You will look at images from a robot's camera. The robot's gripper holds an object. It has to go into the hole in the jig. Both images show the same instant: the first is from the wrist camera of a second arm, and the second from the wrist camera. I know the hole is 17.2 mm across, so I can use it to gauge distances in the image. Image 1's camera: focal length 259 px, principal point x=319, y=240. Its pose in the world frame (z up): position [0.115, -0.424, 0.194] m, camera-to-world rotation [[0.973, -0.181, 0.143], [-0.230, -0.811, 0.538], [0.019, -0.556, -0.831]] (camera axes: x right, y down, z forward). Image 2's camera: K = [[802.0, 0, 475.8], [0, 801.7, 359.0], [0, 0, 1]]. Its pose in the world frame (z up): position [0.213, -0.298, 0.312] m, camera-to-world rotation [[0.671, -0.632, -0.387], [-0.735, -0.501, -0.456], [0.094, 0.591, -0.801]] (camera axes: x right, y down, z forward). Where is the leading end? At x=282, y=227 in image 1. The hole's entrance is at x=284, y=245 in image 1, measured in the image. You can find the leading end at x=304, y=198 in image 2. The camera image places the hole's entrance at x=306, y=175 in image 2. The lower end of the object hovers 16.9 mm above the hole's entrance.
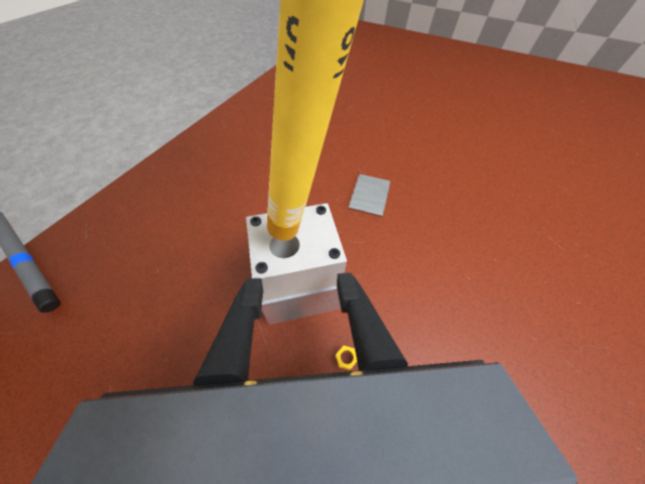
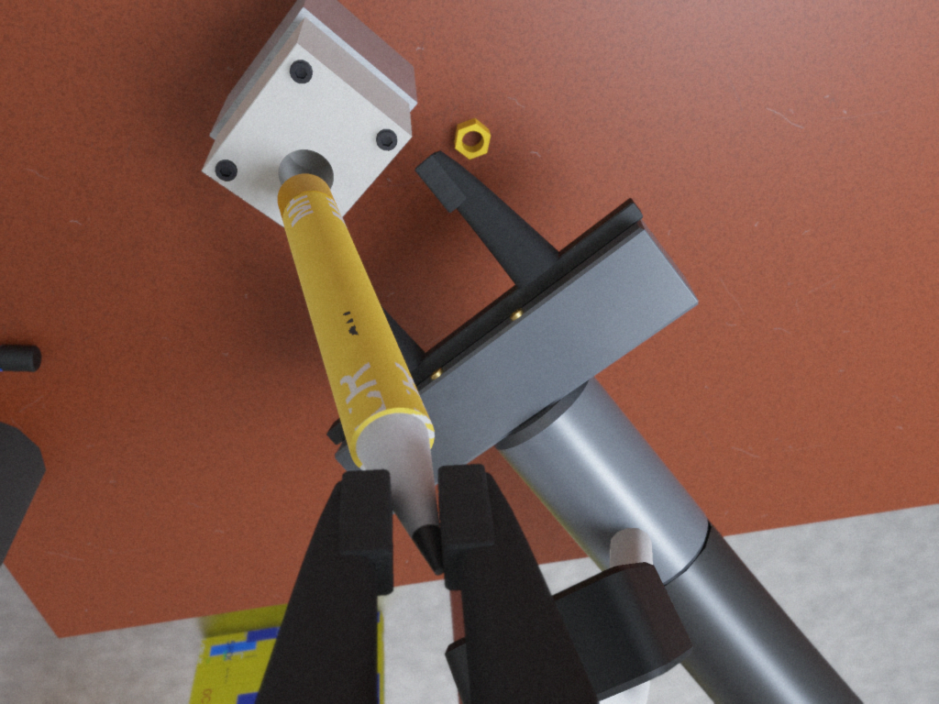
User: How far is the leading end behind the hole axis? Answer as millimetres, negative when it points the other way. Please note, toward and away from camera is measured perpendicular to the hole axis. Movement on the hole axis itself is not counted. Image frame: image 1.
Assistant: -0.4
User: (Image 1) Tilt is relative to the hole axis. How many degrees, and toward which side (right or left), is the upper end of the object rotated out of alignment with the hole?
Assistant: 9° to the right
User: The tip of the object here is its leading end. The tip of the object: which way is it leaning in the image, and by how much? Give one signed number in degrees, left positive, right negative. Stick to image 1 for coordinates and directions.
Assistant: 9°
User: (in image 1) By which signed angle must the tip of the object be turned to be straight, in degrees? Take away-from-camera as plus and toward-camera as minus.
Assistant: -8°
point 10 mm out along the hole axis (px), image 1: x=282, y=234
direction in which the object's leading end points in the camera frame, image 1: [-0.21, 0.45, 0.87]
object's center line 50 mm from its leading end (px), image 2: x=333, y=277
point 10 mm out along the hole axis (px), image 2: x=303, y=189
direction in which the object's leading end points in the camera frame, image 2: [-0.31, -0.55, 0.78]
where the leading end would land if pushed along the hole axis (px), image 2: x=308, y=174
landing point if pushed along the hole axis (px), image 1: x=285, y=245
